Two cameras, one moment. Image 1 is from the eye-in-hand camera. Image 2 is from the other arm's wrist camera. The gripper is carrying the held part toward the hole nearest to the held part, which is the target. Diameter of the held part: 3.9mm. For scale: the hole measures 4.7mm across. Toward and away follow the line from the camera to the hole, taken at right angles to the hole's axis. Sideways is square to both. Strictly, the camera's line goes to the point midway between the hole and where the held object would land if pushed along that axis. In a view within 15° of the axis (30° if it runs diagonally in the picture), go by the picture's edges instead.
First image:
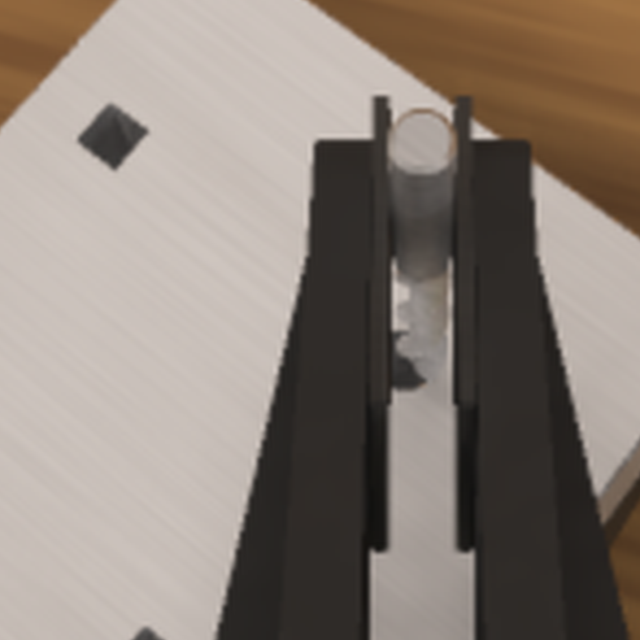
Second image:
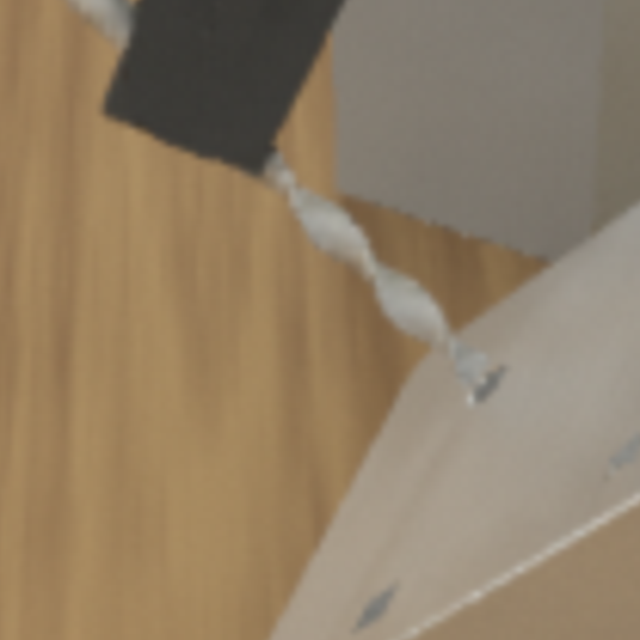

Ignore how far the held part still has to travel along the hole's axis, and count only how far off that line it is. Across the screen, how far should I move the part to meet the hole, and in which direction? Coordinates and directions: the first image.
1.3 mm to the left

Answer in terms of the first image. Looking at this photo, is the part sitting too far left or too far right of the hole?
It's sitting too far right.

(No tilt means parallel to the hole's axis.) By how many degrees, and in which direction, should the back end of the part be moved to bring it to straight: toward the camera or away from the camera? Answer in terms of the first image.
2°, away from the camera

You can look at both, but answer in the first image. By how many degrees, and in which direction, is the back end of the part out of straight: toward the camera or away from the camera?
2°, toward the camera

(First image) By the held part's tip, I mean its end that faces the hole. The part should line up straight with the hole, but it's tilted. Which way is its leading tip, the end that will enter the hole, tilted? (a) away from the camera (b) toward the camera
a

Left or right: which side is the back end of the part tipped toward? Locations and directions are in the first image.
Right

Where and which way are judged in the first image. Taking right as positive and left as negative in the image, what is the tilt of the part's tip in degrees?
-2°
